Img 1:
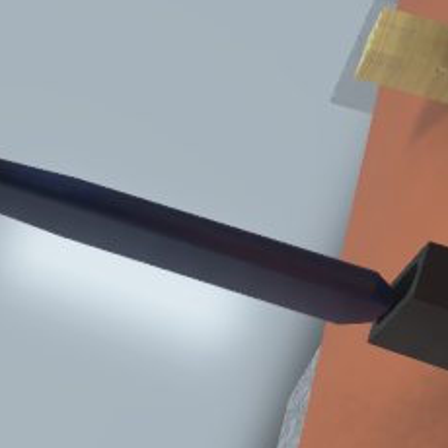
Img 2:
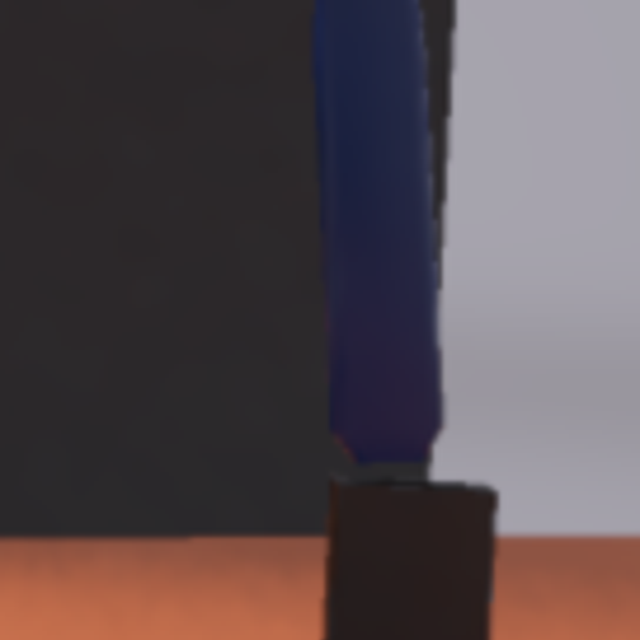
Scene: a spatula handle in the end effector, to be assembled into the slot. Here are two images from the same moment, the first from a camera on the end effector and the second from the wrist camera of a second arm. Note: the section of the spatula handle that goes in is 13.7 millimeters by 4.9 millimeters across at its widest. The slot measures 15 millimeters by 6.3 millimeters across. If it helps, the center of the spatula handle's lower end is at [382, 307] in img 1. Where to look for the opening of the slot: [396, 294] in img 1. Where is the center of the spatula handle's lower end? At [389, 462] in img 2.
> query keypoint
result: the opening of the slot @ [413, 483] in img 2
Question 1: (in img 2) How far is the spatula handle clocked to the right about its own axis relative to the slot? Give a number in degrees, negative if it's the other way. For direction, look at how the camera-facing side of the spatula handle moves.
0
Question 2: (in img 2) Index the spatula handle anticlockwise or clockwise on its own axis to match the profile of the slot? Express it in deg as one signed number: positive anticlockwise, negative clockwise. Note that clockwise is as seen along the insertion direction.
0
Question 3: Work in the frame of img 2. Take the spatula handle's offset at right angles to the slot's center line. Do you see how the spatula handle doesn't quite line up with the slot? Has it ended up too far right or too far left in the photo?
It's ended up too far left.
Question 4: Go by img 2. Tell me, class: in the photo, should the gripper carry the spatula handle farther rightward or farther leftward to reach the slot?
It should carry it farther rightward.
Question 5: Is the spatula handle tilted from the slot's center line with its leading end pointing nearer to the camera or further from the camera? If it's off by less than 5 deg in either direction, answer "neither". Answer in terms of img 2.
neither
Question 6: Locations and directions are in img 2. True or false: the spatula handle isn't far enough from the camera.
False
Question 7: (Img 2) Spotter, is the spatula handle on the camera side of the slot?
No
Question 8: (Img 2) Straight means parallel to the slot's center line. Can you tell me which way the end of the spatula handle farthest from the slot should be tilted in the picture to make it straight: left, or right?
Right
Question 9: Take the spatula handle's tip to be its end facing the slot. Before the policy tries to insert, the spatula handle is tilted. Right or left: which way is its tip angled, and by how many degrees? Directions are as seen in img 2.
Right, 6 degrees
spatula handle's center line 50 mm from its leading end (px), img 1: [67, 208]
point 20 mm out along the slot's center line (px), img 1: [269, 253]
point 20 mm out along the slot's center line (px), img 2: [422, 313]
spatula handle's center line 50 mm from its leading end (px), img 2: [368, 51]
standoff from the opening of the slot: 1.9 mm
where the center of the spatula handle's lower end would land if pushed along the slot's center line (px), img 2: [388, 478]
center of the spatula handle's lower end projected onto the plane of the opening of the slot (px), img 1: [395, 311]
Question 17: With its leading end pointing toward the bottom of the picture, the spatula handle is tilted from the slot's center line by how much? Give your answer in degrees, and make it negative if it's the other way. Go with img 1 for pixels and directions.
-1
